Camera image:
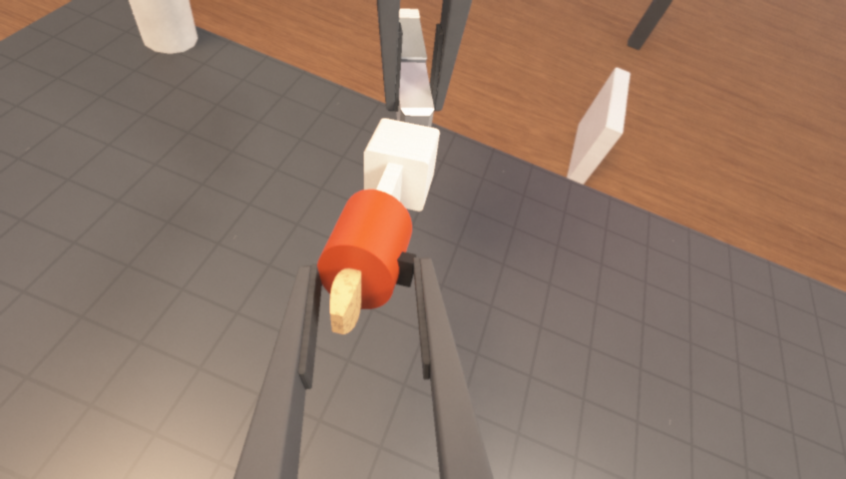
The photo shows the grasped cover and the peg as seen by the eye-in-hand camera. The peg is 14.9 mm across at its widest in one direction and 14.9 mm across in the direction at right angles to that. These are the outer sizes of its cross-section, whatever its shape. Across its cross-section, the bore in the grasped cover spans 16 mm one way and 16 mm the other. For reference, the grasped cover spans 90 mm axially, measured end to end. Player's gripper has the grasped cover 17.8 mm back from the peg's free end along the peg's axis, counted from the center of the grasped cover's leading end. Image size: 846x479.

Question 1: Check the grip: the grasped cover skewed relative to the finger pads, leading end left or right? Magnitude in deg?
right, 16°

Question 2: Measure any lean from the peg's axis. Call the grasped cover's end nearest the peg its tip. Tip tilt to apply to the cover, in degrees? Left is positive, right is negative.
+17°

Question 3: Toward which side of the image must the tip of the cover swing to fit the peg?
Left

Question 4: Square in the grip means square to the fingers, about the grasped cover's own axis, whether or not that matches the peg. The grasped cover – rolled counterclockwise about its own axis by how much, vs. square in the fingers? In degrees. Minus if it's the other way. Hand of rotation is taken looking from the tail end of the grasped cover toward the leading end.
-6

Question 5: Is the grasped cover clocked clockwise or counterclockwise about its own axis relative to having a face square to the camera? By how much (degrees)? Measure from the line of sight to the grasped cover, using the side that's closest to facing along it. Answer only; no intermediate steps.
counterclockwise, 14°

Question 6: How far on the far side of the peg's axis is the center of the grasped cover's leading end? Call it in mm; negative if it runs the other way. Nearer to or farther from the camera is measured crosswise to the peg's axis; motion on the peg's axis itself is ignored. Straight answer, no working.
-3.7

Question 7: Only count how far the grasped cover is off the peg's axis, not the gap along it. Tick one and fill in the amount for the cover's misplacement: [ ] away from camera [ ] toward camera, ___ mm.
Toward camera, 3.7 mm

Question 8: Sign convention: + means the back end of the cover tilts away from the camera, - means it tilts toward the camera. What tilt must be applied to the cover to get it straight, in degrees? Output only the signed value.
+14

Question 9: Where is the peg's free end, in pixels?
(416,124)

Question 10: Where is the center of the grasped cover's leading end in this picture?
(408,148)

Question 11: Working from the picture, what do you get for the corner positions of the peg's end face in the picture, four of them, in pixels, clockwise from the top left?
(405,114), (429,115), (426,133), (403,133)

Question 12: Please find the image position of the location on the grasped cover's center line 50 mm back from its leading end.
(375,228)

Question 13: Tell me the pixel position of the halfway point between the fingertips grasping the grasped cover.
(367,269)

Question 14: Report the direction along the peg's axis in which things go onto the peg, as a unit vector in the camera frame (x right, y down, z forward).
[-0.11, -0.83, 0.54]

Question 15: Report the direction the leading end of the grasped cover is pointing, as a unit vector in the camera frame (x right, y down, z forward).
[0.20, -0.70, 0.69]

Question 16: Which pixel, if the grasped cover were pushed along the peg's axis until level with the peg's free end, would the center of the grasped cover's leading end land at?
(404,119)
